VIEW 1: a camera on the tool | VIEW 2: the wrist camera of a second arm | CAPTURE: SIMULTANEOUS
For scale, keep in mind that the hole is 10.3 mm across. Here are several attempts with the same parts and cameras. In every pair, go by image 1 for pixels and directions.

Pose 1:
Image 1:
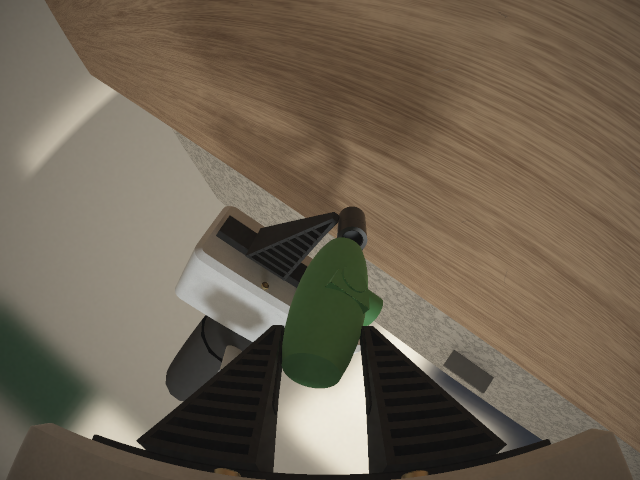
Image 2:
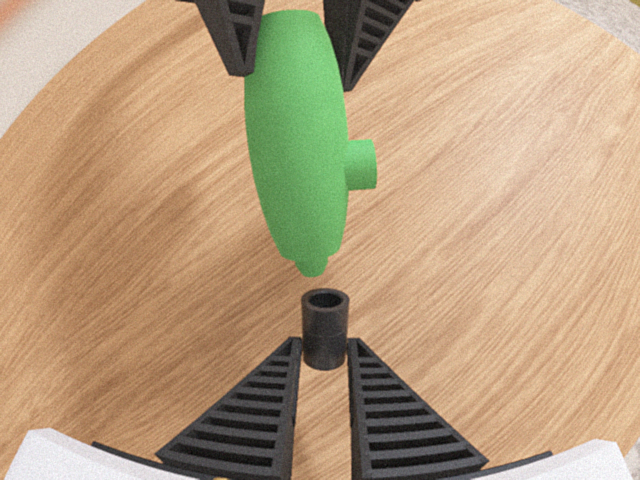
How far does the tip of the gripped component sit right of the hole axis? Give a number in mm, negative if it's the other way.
-3
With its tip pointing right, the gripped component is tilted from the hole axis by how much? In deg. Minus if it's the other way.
+7
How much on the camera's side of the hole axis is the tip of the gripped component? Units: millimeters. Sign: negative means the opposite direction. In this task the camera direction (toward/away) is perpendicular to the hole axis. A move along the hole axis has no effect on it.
+3
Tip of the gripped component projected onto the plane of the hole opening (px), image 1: (345, 235)
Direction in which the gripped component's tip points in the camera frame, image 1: [0.20, -0.50, 0.84]

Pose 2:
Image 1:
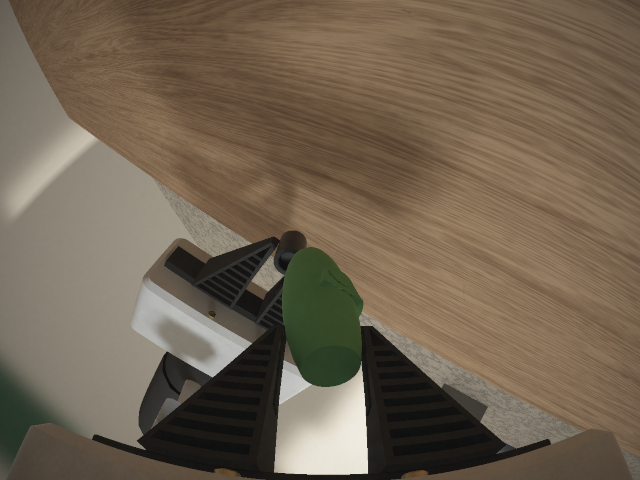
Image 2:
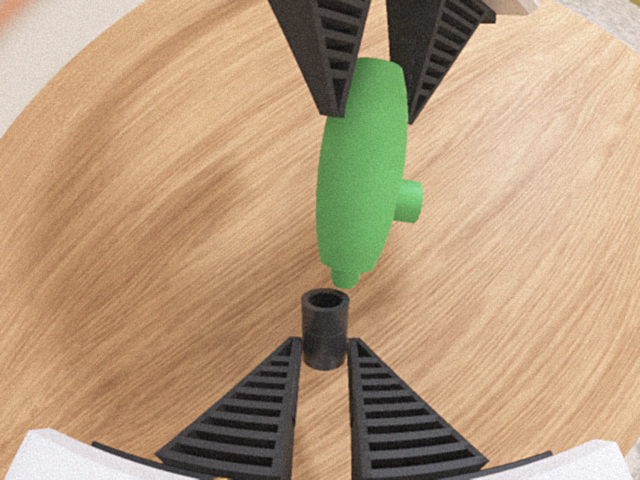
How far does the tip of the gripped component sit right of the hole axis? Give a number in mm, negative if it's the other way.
+9
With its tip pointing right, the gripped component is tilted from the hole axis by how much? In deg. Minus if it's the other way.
-8
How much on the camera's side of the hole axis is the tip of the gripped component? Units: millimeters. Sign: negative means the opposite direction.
+5
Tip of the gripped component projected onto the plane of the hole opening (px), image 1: (308, 256)
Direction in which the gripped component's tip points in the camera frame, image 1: [-0.12, -0.40, 0.91]

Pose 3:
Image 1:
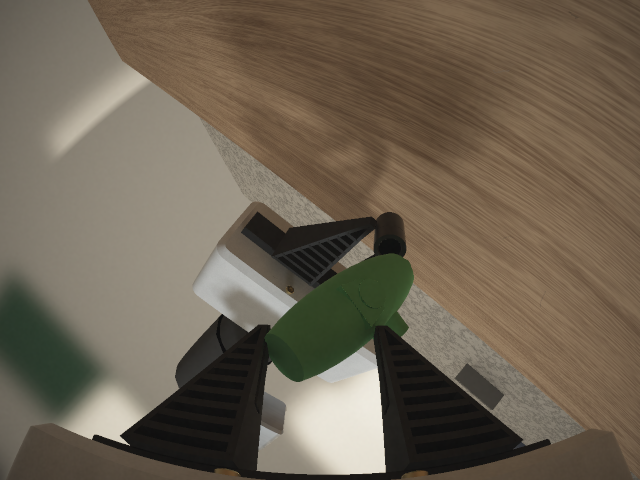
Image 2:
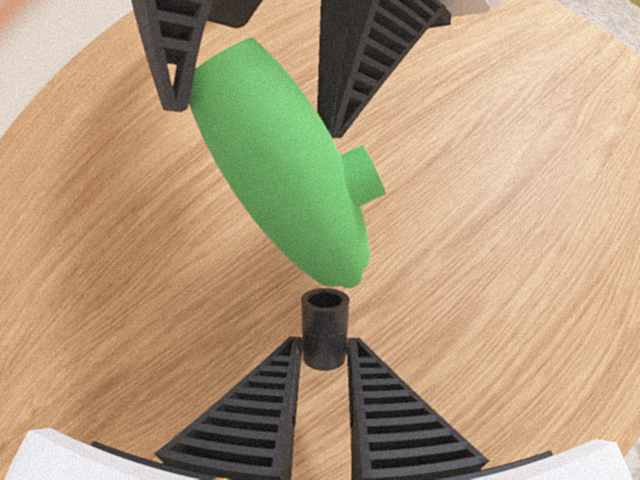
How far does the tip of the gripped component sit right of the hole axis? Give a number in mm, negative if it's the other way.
+6
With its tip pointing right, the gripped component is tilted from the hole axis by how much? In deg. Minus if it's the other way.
+31
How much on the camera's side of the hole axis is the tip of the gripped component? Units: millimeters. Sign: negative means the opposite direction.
-5
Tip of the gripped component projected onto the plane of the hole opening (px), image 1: (404, 257)
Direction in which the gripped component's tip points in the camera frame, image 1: [0.68, -0.34, 0.65]

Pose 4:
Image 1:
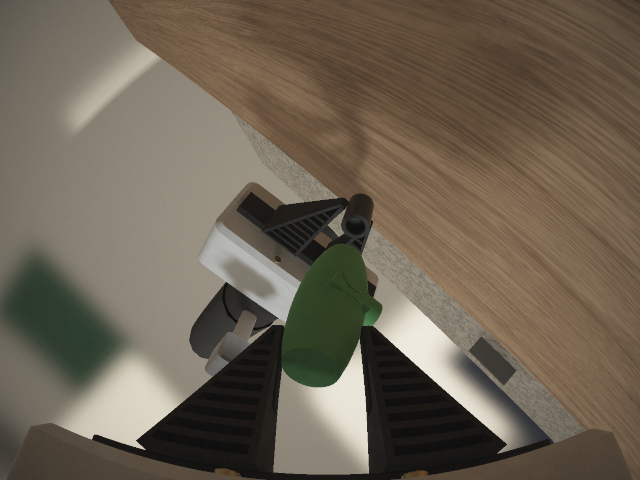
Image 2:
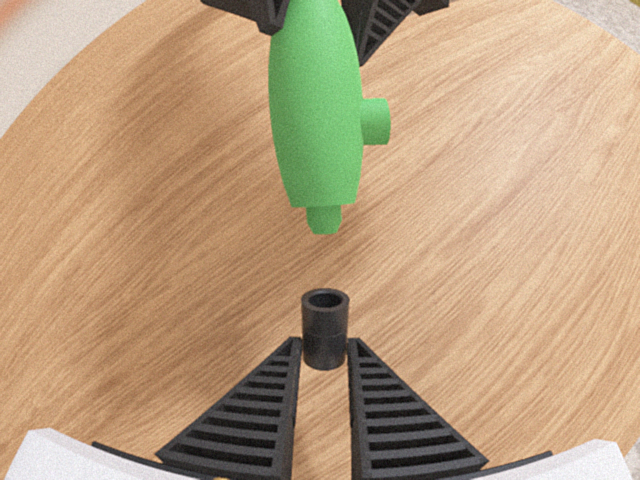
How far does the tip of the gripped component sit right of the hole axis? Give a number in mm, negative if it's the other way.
-1
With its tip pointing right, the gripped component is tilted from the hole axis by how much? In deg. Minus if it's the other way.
0
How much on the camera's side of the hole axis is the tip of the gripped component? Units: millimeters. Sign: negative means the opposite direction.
-1
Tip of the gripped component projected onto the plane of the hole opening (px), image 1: (353, 227)
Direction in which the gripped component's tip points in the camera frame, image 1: [0.21, -0.43, 0.88]
